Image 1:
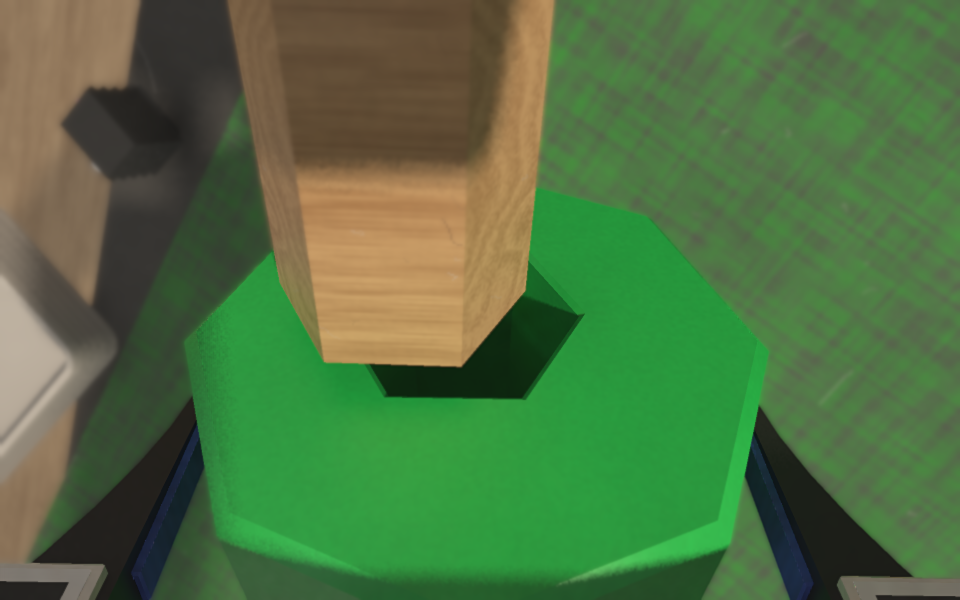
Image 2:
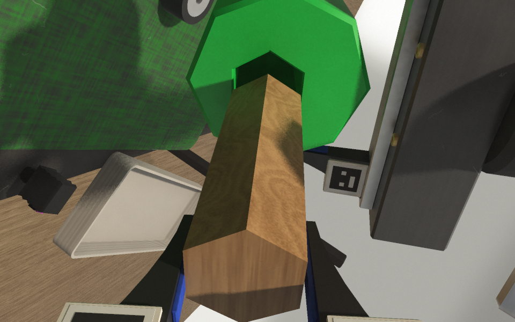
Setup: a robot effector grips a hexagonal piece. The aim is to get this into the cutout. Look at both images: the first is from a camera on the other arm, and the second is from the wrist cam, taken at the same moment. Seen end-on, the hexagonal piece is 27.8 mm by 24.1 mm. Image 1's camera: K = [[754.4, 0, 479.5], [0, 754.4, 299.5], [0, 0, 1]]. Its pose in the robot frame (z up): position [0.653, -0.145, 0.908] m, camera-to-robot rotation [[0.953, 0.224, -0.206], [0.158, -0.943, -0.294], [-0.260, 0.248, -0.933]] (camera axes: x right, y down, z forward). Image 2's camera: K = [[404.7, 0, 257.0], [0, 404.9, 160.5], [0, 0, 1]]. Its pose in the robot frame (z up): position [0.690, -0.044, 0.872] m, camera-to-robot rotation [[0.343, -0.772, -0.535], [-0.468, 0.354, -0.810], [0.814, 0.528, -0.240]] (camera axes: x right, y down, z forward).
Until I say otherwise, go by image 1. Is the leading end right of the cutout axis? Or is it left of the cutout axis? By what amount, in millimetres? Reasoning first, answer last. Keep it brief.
Leading end at (402, 286), cutout at (458, 310)
Gap along the axis ≈ 3.6 mm
Pushed straight in, it lands at (404, 309)
Its miss has a component of 53.9 px left
Scale that way ≈ 8.57 px/mm
Offset = 53.9 / 8.57 = 6.3 mm
Answer: 6.3 mm left
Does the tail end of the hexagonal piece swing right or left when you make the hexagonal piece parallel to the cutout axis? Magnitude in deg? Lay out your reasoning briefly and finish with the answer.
Leading end at (402, 286)
20 mm back along its center line: (396, 129)
If it were straight, that would be at (390, 134)
The difference has a component of 5.3 px right
At about 10.53 px/mm, that's 5.3 / 10.53 = 0.5 mm
Its tail end leans asin(0.5 / 20) = 1° that way, so its leading end points left
Answer: 1 degree left
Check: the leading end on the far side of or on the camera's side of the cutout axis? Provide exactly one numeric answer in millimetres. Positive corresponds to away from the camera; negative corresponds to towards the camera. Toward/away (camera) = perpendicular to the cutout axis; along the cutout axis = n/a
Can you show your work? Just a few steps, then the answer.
Image 1: leading end at (402, 286), cutout at (458, 310)
Image 2: leading end at (265, 110), cutout at (266, 90)
Let g be the gap along the axis, d the offset away from image 1's camera, and s the offset to the right in image 1
s ≈ -6.3 mm
In image 1 it looks 2.8 mm out along the axis: 0.7 g + 0.71 d + 0.04 s = 2.8
In image 2 it looks -0.5 mm across the axis (right is positive): -1.0 d - 0.03 s = -0.5
Solving: g = 3.7 mm, d = 0.7 mm
Answer: 0.7
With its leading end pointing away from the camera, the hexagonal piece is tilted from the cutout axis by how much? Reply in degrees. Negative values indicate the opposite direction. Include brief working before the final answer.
If it were straight, the hexagonal piece would be seen about 46° from end-on
It's seen about 49° from end-on
Its tail end leans 49 - 46 = 3° away from the camera, so its leading end points towards the camera
Answer: -3
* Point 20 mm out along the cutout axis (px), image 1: (457, 168)
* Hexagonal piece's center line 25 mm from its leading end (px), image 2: (260, 145)
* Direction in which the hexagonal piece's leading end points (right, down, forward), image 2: [0.07, -0.54, 0.84]
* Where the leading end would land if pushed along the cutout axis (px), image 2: (265, 105)
